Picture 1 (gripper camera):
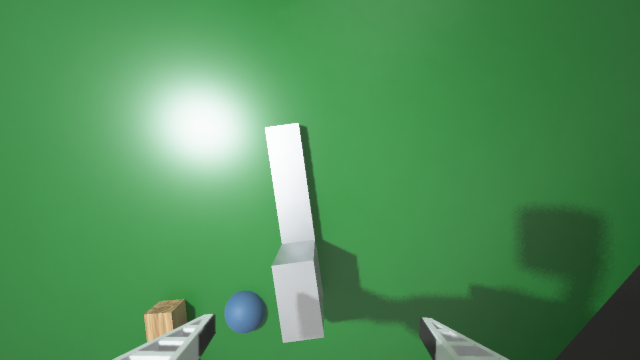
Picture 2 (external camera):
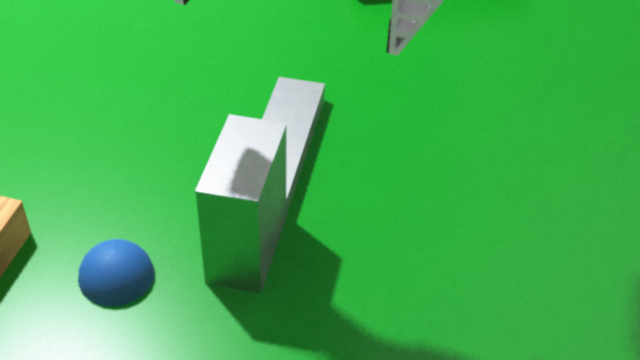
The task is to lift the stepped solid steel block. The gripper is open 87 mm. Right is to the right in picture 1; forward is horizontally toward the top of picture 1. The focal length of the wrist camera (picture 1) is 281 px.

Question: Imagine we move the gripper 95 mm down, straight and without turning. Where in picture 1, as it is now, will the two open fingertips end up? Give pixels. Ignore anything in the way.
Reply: [261, 253] and [375, 255]

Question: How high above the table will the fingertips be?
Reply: 26 mm

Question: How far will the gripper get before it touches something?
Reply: All the way

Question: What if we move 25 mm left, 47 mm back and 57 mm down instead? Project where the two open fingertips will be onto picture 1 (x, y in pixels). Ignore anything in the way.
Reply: [211, 344] and [347, 346]

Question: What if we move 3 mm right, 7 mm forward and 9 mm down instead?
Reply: [229, 297] and [420, 300]

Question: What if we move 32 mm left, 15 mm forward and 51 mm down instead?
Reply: [194, 252] and [337, 254]

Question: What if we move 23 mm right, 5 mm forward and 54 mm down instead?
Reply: [285, 266] and [426, 268]

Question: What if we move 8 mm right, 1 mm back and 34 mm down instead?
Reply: [253, 290] and [412, 293]
